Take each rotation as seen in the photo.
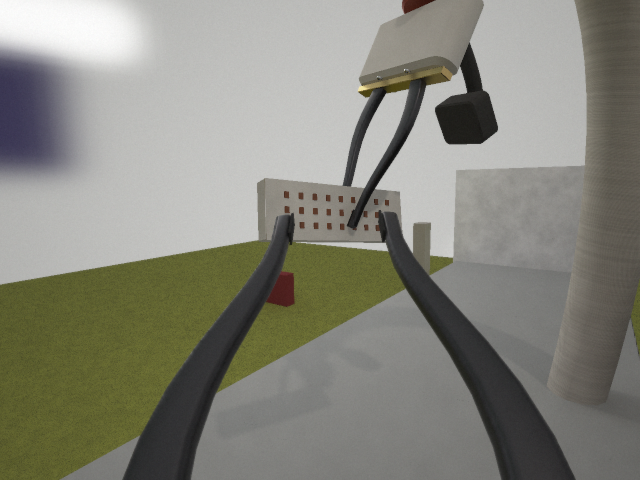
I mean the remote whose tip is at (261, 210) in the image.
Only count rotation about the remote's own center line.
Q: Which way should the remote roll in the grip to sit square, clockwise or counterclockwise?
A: Clockwise
